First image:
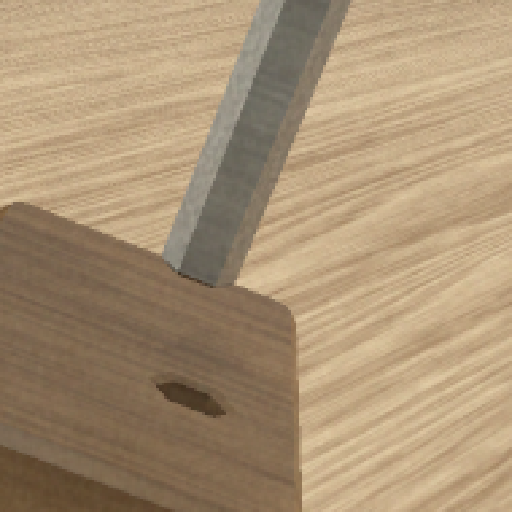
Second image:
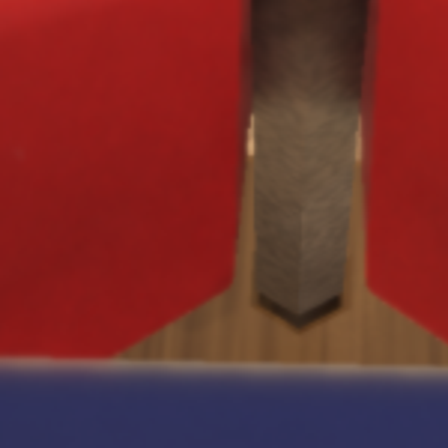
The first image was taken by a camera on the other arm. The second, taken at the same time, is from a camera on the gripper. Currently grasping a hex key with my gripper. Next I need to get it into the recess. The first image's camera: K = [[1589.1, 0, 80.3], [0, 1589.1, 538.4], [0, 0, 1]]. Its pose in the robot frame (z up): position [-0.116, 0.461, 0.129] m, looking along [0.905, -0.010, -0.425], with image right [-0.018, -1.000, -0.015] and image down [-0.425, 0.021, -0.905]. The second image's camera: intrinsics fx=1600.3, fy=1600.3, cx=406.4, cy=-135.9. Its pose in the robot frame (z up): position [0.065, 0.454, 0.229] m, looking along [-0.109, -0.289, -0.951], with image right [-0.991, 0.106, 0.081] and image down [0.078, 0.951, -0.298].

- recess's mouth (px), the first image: (192, 393)
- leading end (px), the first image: (196, 274)
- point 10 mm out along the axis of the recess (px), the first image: (224, 318)
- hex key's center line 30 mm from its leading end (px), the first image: (299, 16)
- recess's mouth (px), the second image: (300, 280)
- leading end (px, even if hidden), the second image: (300, 269)
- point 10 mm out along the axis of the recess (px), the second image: (304, 236)
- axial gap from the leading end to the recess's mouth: 14 mm
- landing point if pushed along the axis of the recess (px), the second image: (295, 327)
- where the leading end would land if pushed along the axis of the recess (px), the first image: (153, 377)
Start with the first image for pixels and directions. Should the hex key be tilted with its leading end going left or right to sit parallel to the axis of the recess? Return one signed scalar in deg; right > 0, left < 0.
0
